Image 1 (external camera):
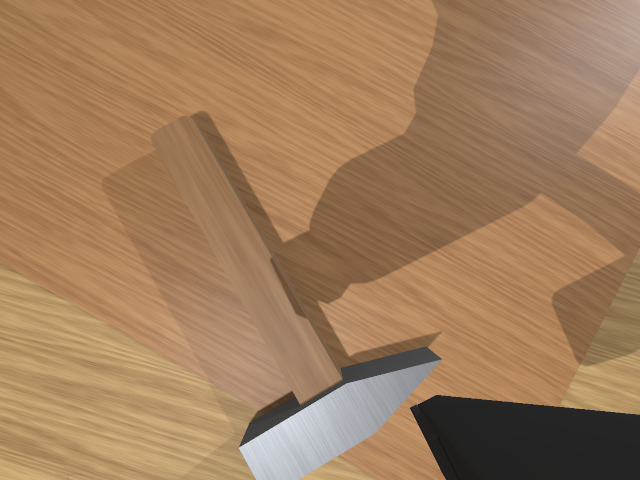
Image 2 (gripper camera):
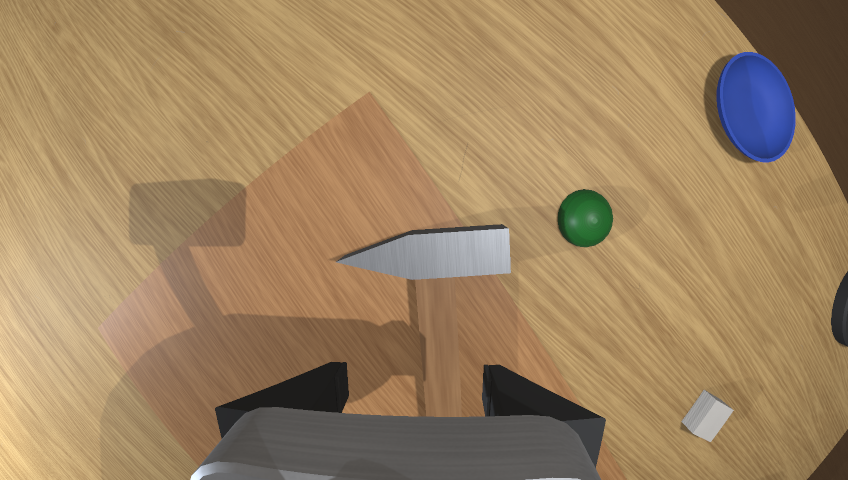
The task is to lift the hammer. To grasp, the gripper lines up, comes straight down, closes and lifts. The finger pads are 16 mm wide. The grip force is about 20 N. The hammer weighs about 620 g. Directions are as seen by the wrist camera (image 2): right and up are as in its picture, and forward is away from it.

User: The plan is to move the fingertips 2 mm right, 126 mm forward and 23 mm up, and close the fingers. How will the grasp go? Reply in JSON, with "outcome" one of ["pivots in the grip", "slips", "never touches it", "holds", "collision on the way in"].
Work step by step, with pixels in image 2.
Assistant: Open fingertips: [381, 288] and [460, 289]
Their height above the table: 9 mm
Way in: clear.
The fingers overlap it by 12 mm from their tips.
Width at the pads: 26 mm
Once gripped, the pads press on it head-on.
Weight: about 620 g
Center of mass: [439, 265], 18 mm horizontally from the middle of where it's gripped
The pads can hold that.
Answer: {"outcome": "holds"}
